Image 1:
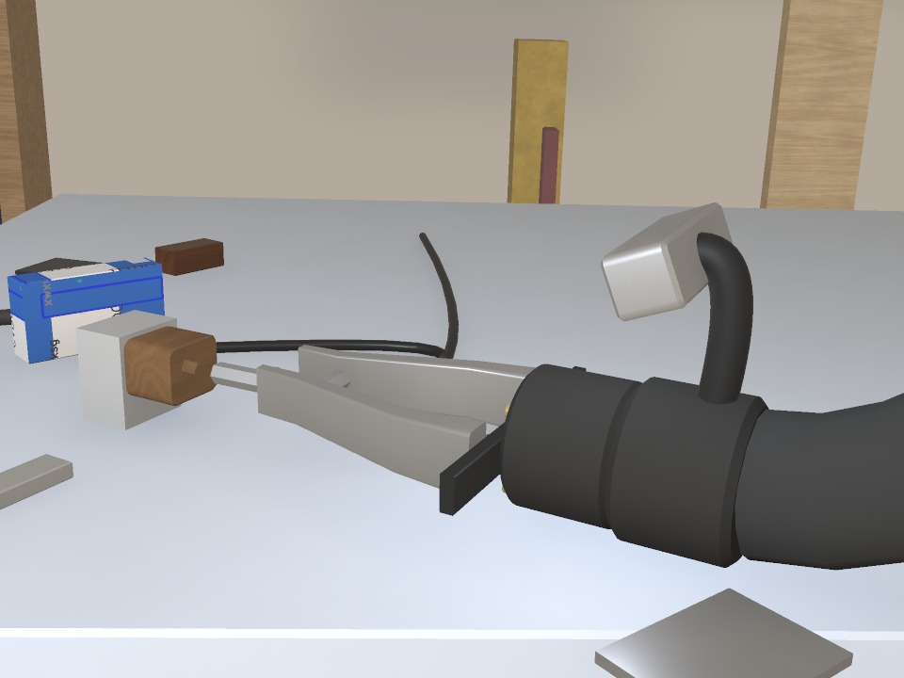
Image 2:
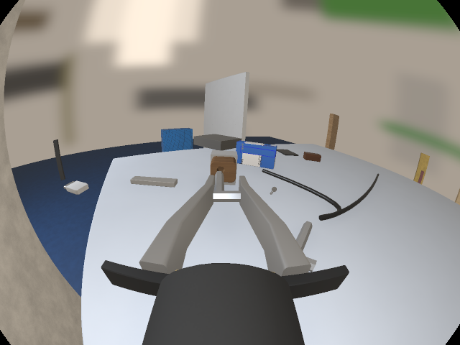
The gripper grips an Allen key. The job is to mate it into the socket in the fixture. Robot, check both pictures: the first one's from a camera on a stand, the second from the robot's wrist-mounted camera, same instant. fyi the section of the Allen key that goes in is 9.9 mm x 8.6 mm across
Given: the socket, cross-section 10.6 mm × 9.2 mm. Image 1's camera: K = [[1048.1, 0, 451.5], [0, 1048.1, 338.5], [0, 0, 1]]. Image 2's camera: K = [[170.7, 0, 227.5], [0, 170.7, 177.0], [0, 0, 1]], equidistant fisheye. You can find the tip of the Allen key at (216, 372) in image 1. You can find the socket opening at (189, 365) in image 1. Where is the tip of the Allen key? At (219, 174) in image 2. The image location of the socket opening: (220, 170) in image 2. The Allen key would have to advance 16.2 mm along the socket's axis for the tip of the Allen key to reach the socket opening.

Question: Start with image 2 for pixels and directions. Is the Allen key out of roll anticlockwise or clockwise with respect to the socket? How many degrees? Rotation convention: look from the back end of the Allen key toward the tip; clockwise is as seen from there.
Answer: 2° anticlockwise

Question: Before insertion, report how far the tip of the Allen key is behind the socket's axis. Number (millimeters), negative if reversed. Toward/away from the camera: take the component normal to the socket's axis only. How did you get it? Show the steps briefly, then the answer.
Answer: Image 2: tip at (219, 174), socket at (220, 170)
Image 1: tip at (216, 372), socket at (189, 365)
Let g be the gap along the axis, d the offset away from image 2's camera, and s the offset to the right in image 2
s ≈ -1.0 mm
In image 2 it looks 5.2 mm out along the axis: 0.34 g + 0.94 d + 0.01 s = 5.2
In image 1 it looks 11.8 mm out along the axis: 0.77 g + 0.21 d + 0.61 s = 11.8
Solving: g = 16.2 mm, d = -0.3 mm
So: -0.3

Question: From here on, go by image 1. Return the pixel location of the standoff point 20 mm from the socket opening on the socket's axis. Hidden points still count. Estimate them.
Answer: (224, 373)

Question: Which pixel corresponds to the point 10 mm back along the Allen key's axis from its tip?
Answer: (234, 376)

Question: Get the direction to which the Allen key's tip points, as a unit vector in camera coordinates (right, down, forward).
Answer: [-0.90, -0.15, 0.41]

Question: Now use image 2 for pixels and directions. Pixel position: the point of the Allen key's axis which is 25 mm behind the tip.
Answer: (219, 183)

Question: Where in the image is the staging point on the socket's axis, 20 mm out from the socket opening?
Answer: (219, 175)

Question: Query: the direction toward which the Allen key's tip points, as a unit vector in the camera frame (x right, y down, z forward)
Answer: [-0.04, -0.38, 0.93]

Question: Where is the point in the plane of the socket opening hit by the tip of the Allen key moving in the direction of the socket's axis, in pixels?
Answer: (219, 169)

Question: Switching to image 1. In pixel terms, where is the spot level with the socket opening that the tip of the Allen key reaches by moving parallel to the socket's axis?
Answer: (188, 365)
